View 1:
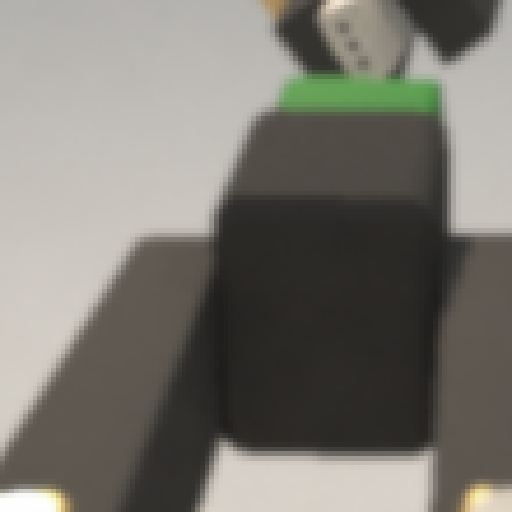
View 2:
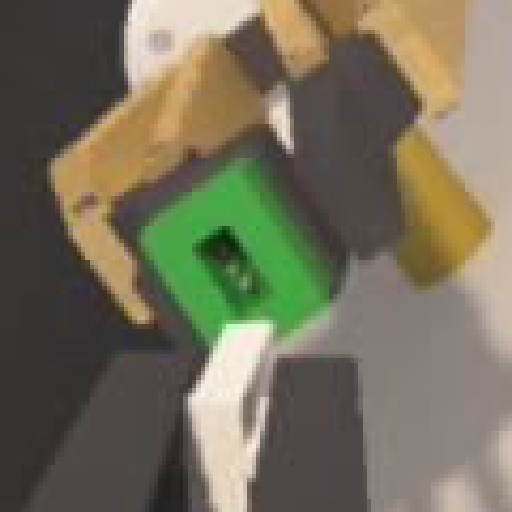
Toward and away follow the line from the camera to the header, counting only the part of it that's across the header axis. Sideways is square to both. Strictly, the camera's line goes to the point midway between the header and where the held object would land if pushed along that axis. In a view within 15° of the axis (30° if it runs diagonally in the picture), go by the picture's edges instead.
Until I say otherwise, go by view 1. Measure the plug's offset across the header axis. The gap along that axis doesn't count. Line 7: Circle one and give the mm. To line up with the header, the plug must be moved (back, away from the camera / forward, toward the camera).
Forward, toward the camera, 5.4 mm
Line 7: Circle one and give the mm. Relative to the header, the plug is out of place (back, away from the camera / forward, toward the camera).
Back, away from the camera, 5.4 mm
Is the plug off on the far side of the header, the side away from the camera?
Yes
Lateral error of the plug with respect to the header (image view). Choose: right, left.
Left
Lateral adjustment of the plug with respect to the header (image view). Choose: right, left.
Right
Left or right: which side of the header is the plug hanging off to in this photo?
left
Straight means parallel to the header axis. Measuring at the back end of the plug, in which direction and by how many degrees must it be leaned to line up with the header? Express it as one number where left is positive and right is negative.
+8°
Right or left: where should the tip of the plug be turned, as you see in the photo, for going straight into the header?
right
